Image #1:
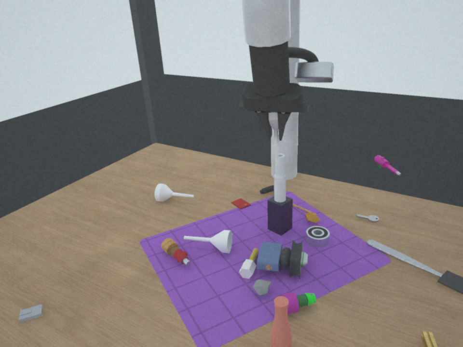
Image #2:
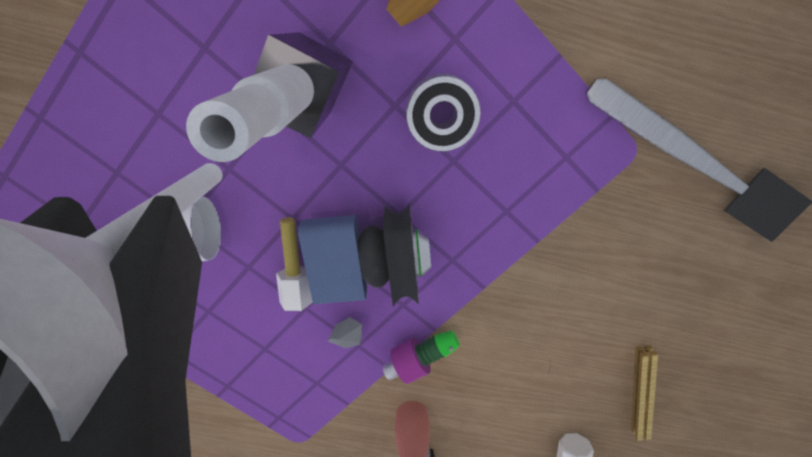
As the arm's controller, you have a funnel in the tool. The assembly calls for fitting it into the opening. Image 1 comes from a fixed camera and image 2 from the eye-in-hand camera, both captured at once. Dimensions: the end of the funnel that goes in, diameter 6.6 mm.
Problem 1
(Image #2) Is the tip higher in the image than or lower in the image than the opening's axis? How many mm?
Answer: lower, 9.8 mm
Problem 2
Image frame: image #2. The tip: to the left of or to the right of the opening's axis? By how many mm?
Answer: left, 2.5 mm
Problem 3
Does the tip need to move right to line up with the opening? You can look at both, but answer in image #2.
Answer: yes
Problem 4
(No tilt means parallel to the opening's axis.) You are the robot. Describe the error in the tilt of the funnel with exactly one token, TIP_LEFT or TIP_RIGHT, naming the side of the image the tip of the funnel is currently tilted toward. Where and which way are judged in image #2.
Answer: TIP_RIGHT
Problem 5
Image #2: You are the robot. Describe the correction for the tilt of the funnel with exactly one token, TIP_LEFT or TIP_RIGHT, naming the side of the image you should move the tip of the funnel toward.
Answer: TIP_LEFT
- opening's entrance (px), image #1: (280, 155)
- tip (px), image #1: (277, 156)
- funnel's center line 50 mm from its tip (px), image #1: (275, 125)
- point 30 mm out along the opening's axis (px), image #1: (280, 137)
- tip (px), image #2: (211, 173)
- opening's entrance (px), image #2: (217, 132)
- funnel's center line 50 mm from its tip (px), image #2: (67, 278)
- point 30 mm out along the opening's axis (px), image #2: (155, 168)
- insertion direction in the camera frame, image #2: [-0.01, -0.41, 0.91]
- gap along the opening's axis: 1.7 mm
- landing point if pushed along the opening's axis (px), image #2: (214, 171)
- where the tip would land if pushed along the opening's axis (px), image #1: (277, 157)
